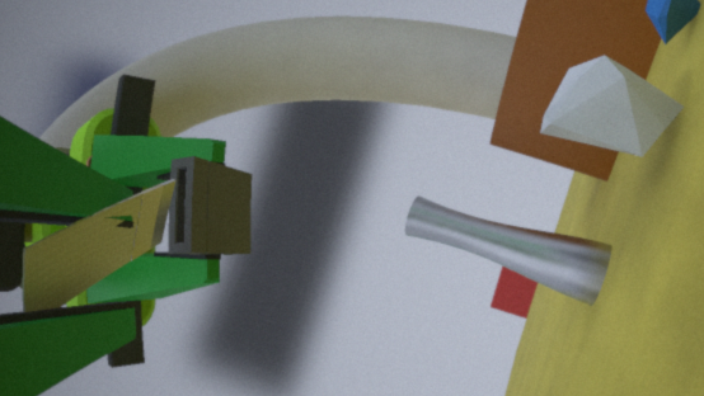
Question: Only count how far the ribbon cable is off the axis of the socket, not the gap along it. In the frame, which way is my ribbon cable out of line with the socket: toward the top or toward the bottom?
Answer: bottom
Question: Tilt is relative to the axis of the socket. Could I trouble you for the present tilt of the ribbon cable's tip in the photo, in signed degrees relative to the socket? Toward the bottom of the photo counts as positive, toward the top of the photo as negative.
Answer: -19°
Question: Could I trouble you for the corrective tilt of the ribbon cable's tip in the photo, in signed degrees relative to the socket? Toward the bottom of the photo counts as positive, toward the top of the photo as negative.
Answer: +19°
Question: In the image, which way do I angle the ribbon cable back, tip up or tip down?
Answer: Tip down
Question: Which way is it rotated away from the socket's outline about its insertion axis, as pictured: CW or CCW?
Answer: CW
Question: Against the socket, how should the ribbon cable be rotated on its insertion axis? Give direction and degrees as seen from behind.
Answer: Anticlockwise 29°
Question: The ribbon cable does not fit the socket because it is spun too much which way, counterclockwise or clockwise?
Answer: clockwise
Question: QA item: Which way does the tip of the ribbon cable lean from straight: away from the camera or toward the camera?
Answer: The tip leans 6° away from the camera.
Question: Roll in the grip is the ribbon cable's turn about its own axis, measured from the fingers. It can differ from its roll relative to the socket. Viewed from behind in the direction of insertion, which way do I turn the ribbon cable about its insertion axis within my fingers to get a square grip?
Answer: Anticlockwise
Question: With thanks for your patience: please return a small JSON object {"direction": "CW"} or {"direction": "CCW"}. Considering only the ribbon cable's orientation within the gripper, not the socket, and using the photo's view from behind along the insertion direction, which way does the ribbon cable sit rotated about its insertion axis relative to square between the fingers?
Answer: {"direction": "CW"}
